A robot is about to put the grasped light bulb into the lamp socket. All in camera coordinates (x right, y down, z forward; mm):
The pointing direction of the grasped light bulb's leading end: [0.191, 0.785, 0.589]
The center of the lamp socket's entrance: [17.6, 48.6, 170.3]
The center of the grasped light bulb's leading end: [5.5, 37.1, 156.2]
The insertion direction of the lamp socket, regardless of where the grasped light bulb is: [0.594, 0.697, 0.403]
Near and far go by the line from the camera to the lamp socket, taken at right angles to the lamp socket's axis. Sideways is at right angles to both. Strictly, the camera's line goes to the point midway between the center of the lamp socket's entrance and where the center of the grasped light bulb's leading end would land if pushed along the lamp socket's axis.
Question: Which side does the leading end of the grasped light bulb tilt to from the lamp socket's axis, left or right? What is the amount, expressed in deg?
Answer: Left, 19°
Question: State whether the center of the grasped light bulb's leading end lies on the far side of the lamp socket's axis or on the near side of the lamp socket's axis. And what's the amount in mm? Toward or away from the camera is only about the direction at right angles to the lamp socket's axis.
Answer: Near side, 5.9 mm
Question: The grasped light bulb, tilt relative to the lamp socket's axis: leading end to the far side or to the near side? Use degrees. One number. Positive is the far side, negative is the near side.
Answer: 18
